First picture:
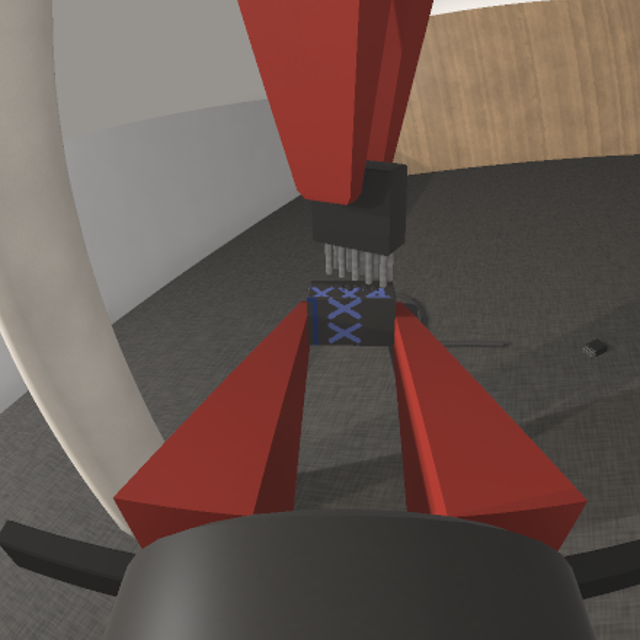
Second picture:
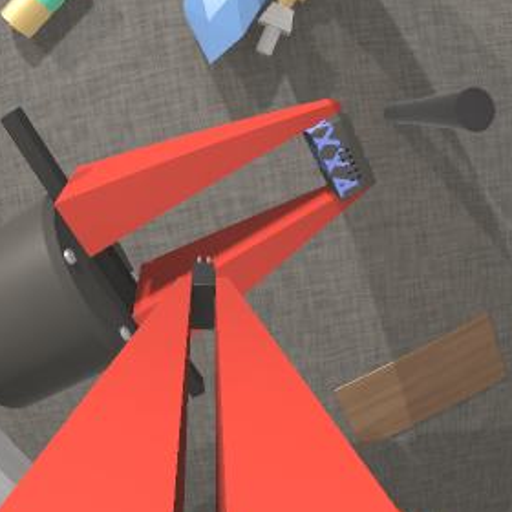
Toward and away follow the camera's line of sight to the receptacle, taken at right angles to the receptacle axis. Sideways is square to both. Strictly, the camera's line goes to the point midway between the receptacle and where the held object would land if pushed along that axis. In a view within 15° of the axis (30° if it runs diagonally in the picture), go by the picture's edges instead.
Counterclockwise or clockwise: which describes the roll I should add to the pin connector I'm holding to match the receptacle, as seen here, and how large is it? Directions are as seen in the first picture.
Counterclockwise, 30°.
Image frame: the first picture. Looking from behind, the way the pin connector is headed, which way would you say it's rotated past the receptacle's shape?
Clockwise.
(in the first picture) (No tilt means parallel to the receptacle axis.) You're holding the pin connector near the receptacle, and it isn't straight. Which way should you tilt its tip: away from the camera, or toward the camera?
toward
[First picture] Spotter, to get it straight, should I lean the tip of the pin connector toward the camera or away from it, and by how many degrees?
Toward the camera, 5°
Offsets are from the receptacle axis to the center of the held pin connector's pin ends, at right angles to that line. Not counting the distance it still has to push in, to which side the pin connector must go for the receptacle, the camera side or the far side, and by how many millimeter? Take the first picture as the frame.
To the far side, 56 mm.
